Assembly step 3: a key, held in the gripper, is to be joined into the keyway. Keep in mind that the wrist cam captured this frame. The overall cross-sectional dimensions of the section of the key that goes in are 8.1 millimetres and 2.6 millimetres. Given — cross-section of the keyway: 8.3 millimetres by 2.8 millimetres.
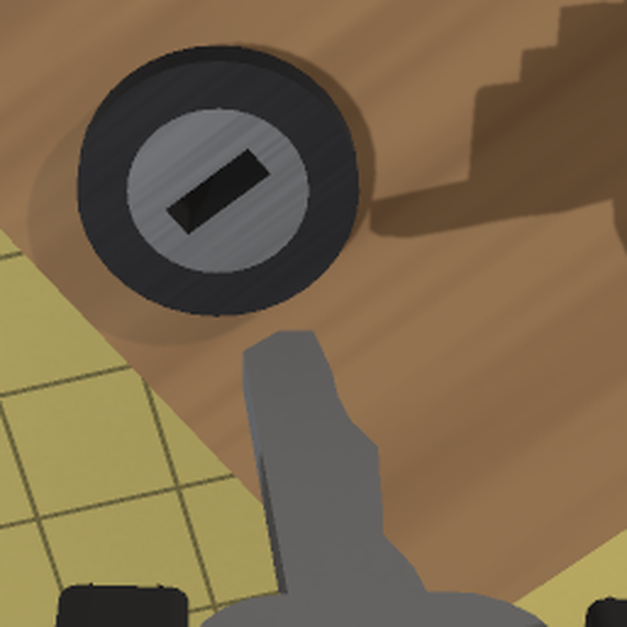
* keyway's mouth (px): x=217, y=191
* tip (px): x=295, y=347
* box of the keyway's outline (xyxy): [164, 147, 271, 234]
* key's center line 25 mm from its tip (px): x=345, y=552
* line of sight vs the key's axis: 28 degrees
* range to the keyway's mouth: 14.5 cm
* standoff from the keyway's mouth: 13 mm
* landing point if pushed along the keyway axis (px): x=288, y=251
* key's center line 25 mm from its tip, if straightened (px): x=313, y=587
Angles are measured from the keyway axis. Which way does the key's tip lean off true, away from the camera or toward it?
Away
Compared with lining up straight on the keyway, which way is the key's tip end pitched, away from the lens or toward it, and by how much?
Away from the lens, 5°
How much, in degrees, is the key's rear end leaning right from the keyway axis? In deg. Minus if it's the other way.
+4
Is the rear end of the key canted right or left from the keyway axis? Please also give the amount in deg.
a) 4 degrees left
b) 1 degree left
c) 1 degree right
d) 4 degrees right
d
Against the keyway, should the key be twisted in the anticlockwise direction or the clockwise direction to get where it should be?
anticlockwise
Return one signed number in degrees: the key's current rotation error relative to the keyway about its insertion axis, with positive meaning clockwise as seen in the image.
41
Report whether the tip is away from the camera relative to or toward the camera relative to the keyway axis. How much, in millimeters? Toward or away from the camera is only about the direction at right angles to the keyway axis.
away, 5 mm
